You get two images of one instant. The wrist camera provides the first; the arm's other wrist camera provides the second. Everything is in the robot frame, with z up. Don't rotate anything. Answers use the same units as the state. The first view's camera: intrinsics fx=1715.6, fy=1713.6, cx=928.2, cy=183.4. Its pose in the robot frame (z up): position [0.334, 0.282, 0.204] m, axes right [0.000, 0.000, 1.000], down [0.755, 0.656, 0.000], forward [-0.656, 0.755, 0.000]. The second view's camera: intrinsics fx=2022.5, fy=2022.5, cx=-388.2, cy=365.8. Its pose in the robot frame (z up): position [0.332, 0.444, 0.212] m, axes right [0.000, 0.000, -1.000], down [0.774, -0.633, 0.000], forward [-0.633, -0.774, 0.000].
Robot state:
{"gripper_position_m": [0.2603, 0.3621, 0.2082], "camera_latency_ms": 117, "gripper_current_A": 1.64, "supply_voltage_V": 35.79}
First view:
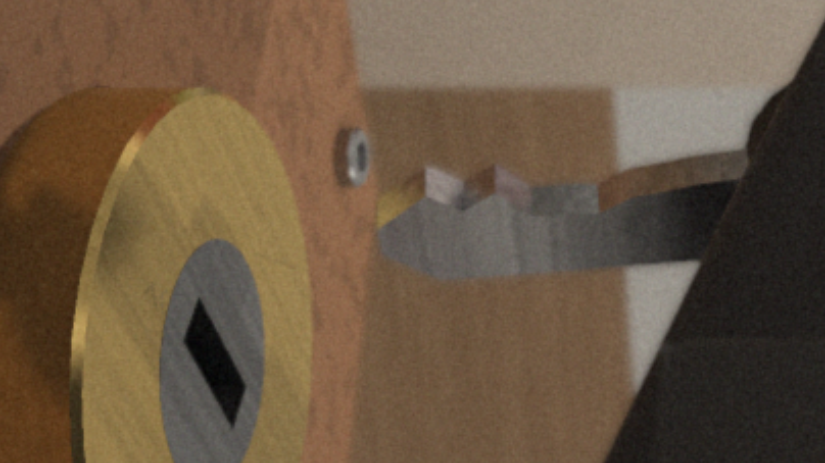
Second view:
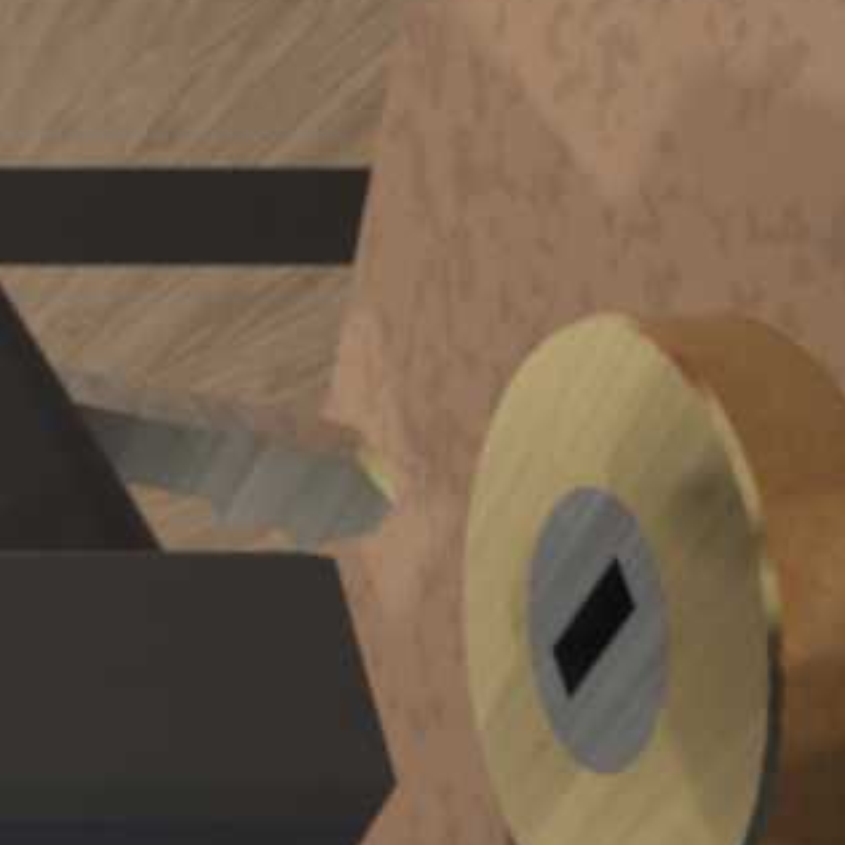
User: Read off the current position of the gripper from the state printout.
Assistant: [0.2603, 0.3621, 0.2082]
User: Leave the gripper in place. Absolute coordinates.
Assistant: [0.2603, 0.3621, 0.2082]
